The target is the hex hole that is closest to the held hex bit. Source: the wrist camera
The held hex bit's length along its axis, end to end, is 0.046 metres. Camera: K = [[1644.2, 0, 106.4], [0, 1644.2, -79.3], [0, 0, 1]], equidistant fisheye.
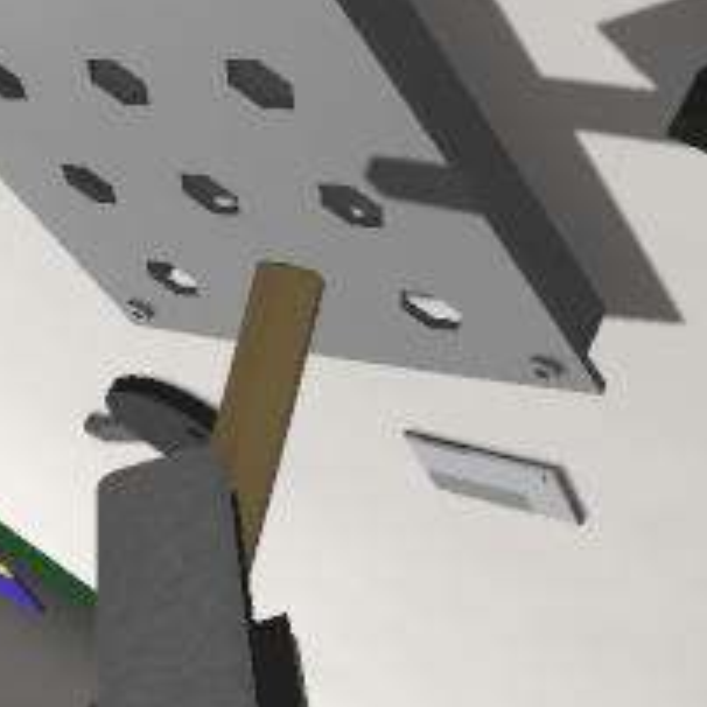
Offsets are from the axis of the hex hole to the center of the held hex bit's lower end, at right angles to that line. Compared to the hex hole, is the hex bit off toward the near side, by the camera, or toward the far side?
Toward the near side, 1.8 mm.
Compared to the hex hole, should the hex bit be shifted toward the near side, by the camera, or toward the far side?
Toward the far side, 1.8 mm.
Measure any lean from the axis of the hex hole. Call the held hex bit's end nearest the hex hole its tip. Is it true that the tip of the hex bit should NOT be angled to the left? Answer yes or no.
yes
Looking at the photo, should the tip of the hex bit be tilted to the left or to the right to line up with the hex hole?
To the right.
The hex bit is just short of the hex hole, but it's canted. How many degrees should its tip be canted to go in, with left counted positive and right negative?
-15°
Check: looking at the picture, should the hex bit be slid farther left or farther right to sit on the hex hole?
Farther right
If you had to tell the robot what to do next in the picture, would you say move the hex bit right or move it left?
I'd say move it right.
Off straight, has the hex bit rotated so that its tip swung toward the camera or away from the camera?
Toward the camera
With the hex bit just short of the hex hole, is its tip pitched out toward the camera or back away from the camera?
Out toward the camera
